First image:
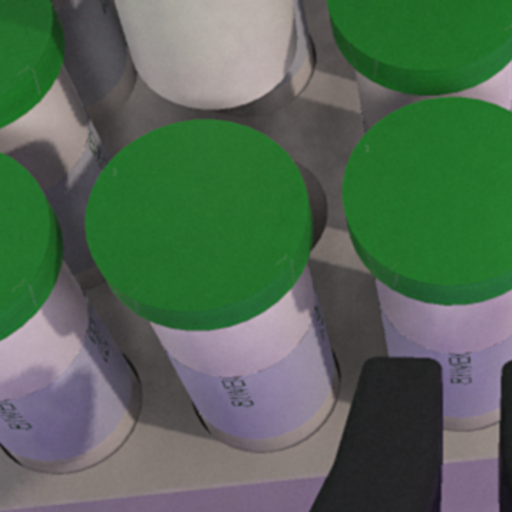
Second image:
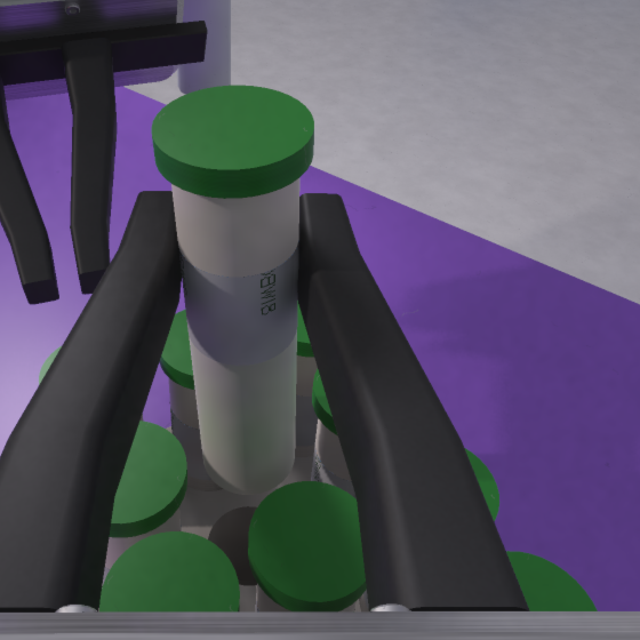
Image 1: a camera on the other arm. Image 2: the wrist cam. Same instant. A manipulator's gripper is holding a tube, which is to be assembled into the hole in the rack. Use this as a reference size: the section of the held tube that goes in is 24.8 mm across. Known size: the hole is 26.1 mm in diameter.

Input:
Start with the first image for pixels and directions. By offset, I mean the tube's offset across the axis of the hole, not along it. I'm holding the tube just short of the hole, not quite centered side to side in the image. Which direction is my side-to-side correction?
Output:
Leftward.
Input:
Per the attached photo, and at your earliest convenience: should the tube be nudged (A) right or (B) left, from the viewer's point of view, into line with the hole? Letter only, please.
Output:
B
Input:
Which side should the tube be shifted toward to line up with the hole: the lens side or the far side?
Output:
the lens side
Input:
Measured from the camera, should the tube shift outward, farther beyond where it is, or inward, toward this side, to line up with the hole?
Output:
Inward
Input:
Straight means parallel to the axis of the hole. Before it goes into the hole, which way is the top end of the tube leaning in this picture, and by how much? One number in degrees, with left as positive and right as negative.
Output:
-3.5°
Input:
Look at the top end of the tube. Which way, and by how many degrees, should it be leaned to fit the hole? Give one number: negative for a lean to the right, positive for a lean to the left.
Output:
+3.5°
